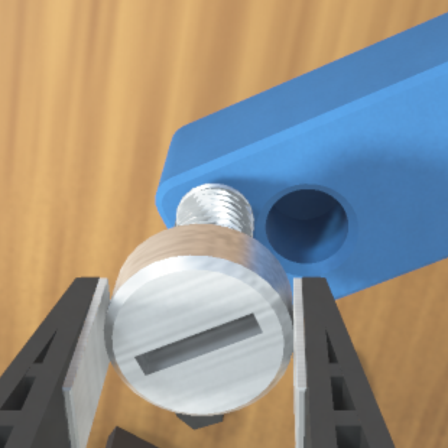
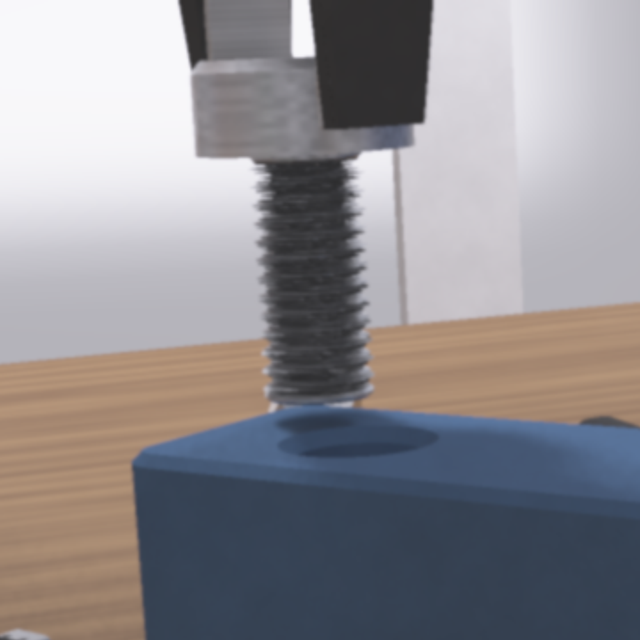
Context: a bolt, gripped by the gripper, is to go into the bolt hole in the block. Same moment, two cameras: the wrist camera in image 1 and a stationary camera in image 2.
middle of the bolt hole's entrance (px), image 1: x=307, y=231
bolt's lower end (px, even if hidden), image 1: x=215, y=217
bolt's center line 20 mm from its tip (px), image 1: x=209, y=263
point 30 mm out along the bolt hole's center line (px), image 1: x=311, y=304
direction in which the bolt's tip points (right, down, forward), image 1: [0.00, -0.47, 0.88]
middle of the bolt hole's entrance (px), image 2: x=358, y=441
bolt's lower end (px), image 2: x=319, y=396
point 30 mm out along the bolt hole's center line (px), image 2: x=345, y=213
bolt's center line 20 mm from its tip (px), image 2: x=311, y=254
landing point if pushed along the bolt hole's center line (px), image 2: x=321, y=417
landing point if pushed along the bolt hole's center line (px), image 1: x=216, y=210

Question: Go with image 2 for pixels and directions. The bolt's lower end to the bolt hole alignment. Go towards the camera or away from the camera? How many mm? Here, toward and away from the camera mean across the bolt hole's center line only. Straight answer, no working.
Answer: 18.7 mm towards
